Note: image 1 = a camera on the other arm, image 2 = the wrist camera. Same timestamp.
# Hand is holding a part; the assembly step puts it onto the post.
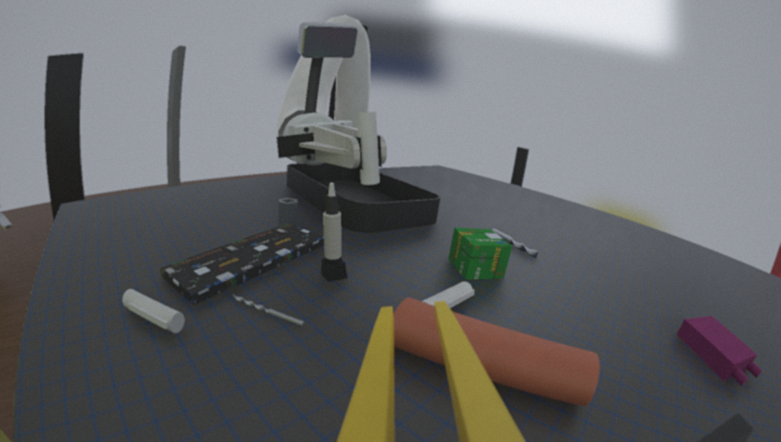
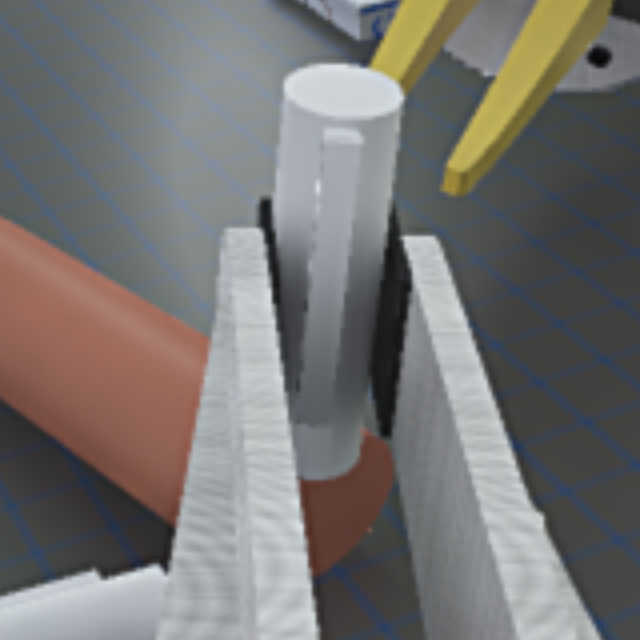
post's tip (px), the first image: (331, 183)
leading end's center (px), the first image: (370, 182)
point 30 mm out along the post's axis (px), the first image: (331, 136)
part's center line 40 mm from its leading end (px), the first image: (366, 119)
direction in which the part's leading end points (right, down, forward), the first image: [0.04, 0.94, 0.33]
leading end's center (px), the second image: (306, 446)
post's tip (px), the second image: (531, 518)
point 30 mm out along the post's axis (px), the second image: (549, 264)
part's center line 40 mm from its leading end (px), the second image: (339, 129)
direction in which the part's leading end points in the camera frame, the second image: [-0.01, 0.90, 0.43]
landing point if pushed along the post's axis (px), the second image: (306, 457)
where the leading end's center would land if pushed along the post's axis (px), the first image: (370, 184)

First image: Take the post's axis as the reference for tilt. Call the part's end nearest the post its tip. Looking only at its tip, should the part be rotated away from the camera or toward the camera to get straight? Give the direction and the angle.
Away from the camera, 2°

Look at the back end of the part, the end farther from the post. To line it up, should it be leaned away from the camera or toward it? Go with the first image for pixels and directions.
Toward it

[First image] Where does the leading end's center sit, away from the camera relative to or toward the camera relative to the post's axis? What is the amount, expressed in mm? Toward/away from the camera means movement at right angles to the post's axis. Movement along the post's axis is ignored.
toward, 3 mm

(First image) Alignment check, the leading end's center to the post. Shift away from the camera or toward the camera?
away

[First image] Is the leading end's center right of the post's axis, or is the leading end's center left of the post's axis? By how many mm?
right, 25 mm

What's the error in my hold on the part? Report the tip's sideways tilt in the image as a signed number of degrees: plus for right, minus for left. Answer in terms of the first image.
5°

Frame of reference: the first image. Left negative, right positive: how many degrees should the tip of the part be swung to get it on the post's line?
-5°

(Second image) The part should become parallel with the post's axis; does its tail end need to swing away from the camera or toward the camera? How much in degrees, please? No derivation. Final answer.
away, 3 degrees

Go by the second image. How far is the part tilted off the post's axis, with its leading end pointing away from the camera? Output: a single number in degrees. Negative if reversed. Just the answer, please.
3
